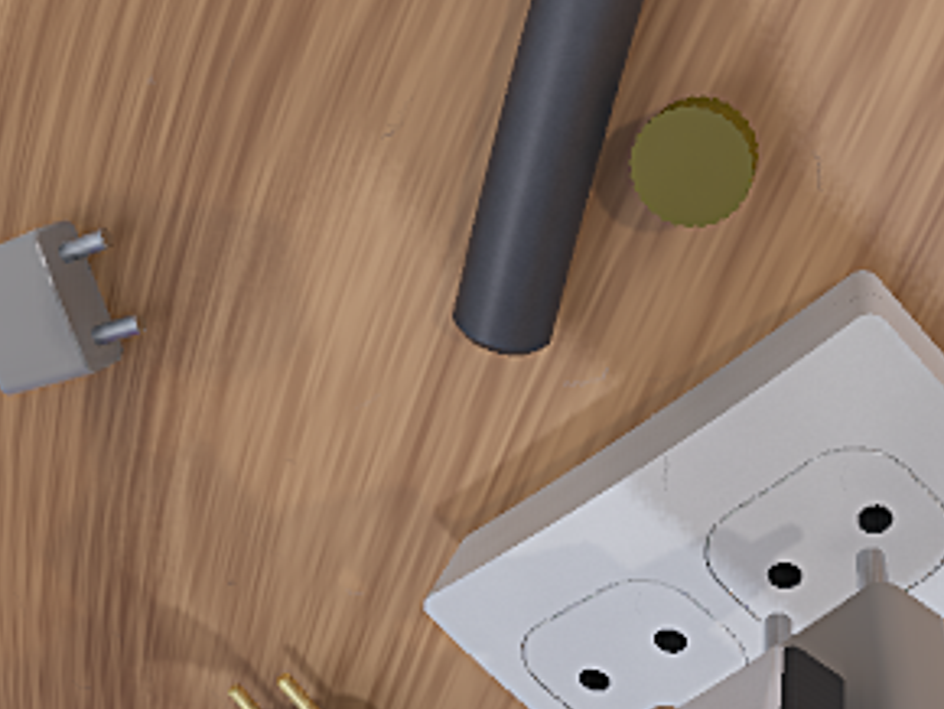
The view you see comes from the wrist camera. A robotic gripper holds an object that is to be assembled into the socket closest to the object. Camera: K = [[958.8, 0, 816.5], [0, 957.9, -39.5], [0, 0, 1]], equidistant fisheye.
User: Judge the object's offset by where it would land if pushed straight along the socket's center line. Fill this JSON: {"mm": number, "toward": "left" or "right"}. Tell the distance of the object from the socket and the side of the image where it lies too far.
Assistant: {"mm": 1, "toward": "left"}
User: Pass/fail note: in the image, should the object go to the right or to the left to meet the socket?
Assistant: To the right
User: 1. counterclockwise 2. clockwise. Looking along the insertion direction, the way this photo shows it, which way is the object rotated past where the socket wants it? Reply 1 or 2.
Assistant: 1
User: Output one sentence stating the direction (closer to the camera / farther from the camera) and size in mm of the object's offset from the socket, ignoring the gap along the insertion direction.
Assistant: The object is 3 mm closer to the camera.
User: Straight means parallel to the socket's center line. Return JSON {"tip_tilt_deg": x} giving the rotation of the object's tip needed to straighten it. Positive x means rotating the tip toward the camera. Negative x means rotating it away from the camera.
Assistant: {"tip_tilt_deg": -5}
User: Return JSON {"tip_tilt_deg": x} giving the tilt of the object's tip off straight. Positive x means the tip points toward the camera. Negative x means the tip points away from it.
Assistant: {"tip_tilt_deg": 5}
